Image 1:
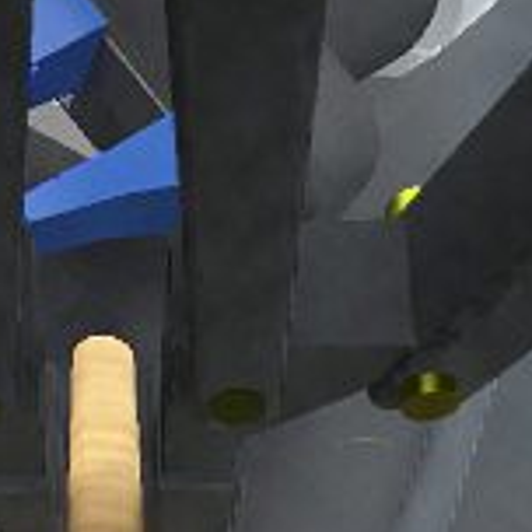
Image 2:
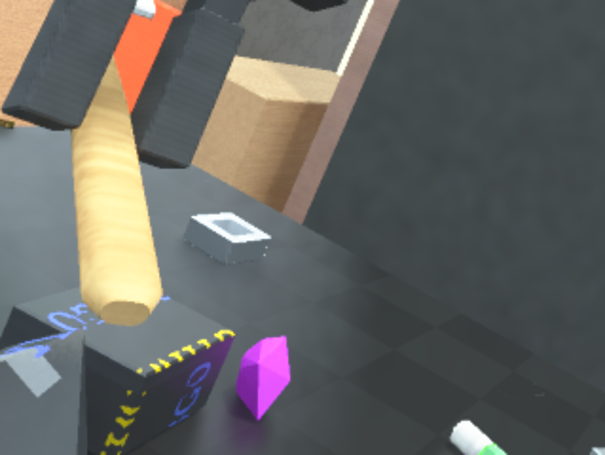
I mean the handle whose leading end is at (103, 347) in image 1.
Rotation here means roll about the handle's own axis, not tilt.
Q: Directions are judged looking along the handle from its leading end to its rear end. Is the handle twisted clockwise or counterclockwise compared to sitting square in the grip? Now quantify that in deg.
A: counterclockwise, 8°
